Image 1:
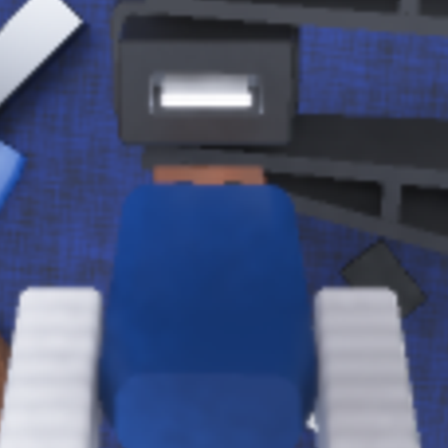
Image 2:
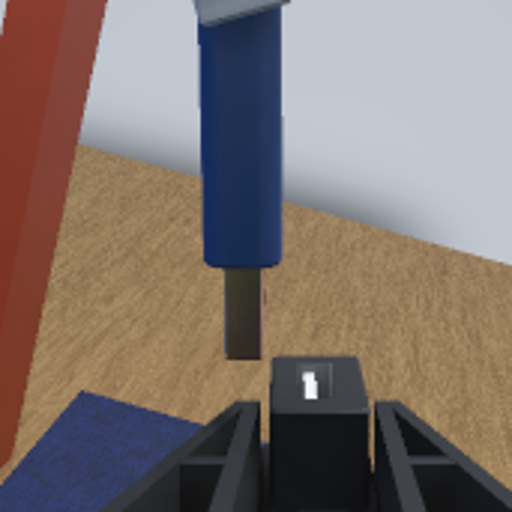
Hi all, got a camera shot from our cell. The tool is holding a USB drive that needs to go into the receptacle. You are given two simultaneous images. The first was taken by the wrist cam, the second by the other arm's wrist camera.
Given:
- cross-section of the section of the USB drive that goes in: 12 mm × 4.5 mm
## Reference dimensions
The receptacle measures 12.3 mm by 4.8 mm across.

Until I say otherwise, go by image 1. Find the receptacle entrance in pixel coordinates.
[205, 94]

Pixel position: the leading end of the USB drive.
[208, 185]

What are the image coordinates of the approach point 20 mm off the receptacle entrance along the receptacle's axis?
[205, 150]

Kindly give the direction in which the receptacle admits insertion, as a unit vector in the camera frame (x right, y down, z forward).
[0.00, -0.37, 0.93]

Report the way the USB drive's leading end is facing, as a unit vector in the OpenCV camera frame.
[0.00, -0.37, 0.93]

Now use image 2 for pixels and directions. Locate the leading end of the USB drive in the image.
[246, 345]

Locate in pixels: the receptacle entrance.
[317, 380]

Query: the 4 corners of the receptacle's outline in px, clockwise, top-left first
[297, 364], [333, 363], [339, 398], [299, 399]

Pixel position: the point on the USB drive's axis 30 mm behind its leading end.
[242, 105]

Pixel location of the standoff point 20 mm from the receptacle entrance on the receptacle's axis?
[317, 227]

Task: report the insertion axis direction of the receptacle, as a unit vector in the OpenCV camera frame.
[0.00, 0.97, 0.23]

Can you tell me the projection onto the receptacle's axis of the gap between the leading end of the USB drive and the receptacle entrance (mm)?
5.0 mm

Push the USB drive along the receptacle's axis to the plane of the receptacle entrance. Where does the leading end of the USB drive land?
[246, 382]

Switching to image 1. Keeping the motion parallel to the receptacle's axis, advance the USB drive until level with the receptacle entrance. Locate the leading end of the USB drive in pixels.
[208, 171]

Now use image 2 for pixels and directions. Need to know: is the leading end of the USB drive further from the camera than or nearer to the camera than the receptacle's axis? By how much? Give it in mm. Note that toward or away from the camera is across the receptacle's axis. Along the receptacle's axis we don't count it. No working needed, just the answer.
Nearer, 0.3 mm

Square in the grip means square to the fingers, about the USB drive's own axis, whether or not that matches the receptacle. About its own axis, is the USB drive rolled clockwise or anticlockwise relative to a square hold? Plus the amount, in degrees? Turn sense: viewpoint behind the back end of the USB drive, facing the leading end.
Clockwise, 1 deg

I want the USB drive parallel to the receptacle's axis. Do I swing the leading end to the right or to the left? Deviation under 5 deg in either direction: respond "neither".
neither
